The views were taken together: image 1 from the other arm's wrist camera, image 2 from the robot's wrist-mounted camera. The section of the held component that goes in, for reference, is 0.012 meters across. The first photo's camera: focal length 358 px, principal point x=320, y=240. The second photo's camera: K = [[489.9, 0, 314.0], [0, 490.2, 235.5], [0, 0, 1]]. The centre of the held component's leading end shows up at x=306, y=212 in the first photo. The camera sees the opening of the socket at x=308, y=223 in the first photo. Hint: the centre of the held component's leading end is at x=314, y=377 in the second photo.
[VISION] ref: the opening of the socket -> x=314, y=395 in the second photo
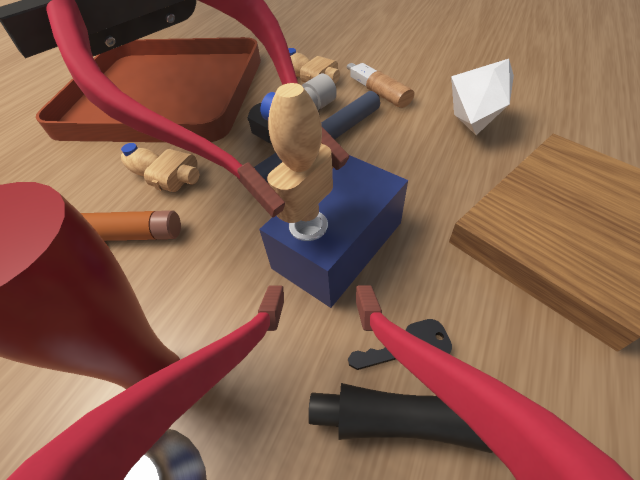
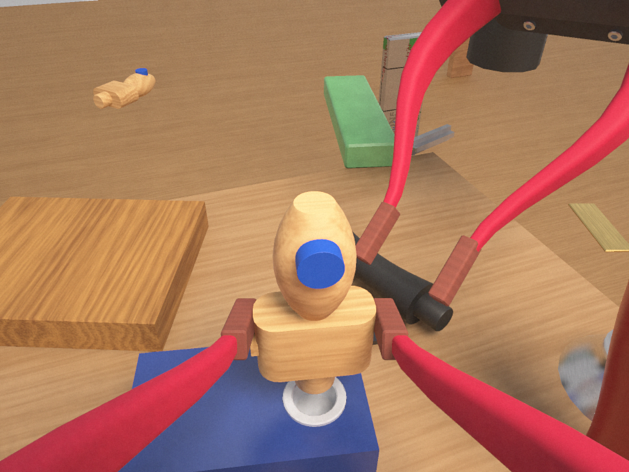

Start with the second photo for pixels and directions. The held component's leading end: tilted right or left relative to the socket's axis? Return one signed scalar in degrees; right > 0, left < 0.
0

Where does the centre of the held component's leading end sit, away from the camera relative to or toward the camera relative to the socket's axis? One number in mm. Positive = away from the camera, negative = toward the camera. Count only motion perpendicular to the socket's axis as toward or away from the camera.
0.0
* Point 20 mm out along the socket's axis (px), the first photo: x=304, y=195
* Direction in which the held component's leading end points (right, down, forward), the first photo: [0.06, 0.62, 0.78]
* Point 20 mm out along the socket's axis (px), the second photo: x=314, y=352
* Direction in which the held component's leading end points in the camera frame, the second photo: [0.00, 0.80, 0.60]
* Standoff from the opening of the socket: 8.5 mm
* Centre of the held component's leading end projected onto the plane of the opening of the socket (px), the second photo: x=314, y=395
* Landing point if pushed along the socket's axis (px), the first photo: x=308, y=223
